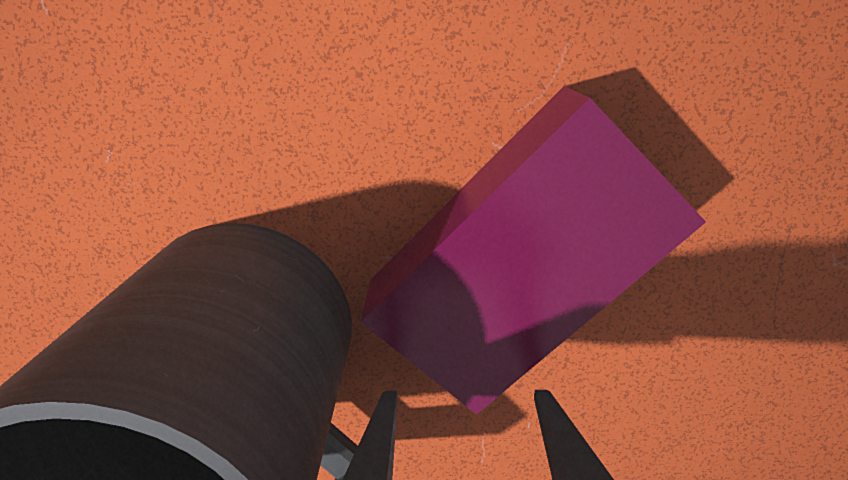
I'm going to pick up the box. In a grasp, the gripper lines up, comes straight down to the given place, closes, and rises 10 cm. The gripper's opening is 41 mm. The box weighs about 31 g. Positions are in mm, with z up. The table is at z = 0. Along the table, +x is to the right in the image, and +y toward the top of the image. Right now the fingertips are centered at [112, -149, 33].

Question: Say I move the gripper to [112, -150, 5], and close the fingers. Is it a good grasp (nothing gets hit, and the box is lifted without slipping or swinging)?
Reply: No.
